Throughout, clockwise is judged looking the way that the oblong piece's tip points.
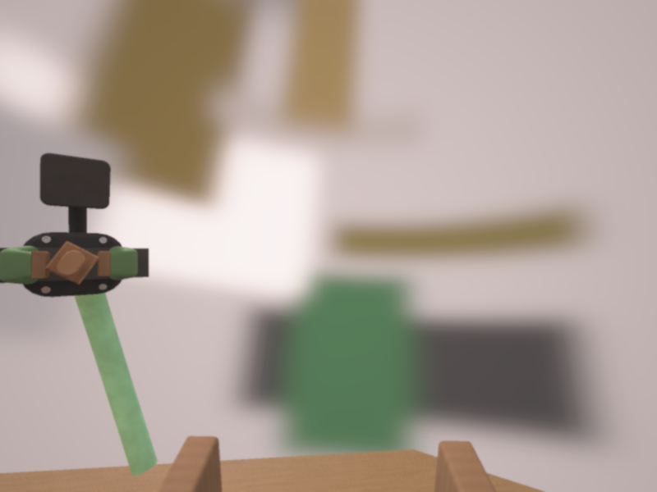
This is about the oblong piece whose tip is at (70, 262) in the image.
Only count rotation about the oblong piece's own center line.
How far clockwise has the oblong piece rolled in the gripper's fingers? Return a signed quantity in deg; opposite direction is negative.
-31.8
